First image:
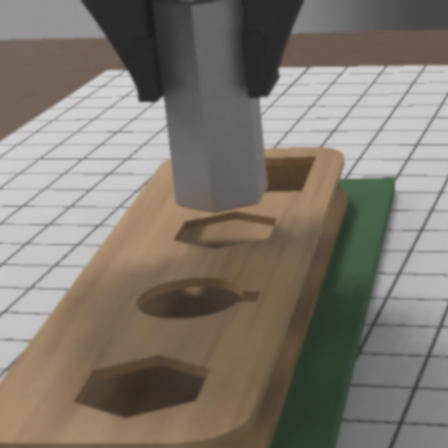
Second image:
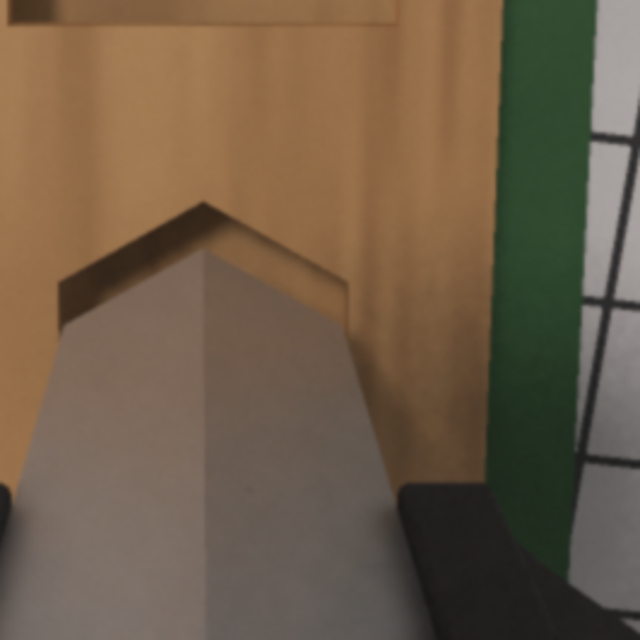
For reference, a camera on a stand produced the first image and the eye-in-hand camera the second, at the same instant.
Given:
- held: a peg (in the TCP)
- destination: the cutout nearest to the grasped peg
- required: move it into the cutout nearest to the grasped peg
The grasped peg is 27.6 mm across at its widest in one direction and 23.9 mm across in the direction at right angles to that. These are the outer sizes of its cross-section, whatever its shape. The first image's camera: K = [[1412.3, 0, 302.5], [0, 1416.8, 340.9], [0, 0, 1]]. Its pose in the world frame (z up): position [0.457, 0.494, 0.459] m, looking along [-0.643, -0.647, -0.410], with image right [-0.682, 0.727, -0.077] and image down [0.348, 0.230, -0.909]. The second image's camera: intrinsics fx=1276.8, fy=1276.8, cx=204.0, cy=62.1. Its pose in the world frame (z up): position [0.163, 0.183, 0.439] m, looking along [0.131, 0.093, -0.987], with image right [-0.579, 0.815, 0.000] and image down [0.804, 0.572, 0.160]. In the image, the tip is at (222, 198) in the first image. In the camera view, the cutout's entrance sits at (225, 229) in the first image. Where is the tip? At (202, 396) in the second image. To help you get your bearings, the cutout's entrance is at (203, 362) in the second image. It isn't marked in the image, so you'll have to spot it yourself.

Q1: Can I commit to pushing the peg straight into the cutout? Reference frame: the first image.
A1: Yes. It's lined up and straight, so slide it straight in.
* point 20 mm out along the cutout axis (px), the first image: (218, 161)
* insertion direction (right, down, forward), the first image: [0.08, 0.91, 0.41]
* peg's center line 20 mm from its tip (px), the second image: (203, 512)
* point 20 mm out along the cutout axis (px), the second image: (203, 461)
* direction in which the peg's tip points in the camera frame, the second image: [0.00, -0.16, 0.99]
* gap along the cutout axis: 9.1 mm
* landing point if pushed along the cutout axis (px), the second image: (203, 356)
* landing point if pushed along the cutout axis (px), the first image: (225, 228)
